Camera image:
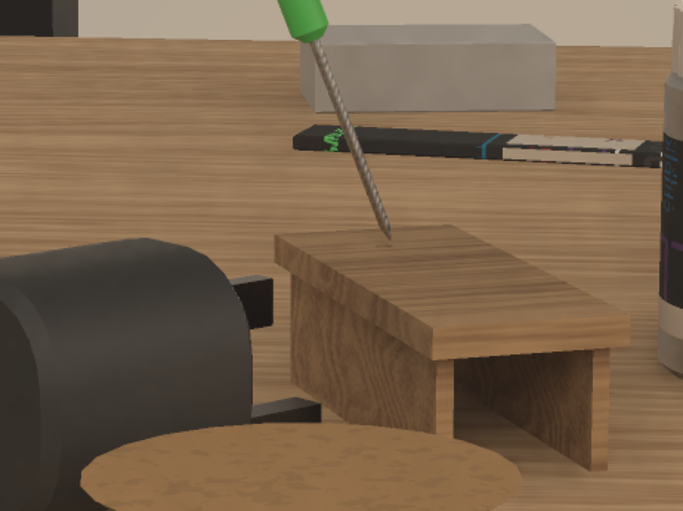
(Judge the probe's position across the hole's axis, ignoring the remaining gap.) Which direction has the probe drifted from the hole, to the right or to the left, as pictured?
It has drifted to the right.

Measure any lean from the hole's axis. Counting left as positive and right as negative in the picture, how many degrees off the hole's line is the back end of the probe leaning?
21°

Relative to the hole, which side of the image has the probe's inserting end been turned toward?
Right
